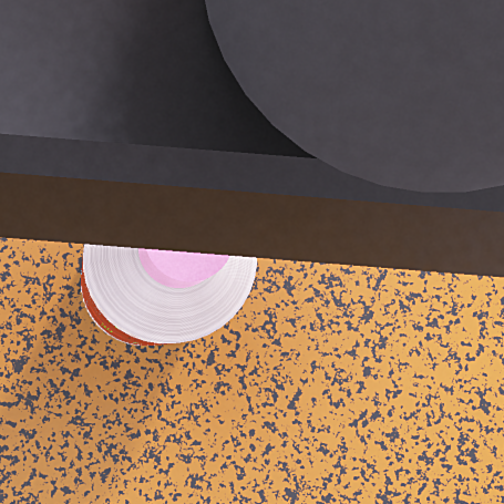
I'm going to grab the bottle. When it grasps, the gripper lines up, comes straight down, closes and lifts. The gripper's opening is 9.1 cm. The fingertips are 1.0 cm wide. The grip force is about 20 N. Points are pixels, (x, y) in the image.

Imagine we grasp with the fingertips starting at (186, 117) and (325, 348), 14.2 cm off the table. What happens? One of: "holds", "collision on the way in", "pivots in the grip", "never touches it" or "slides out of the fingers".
never touches it
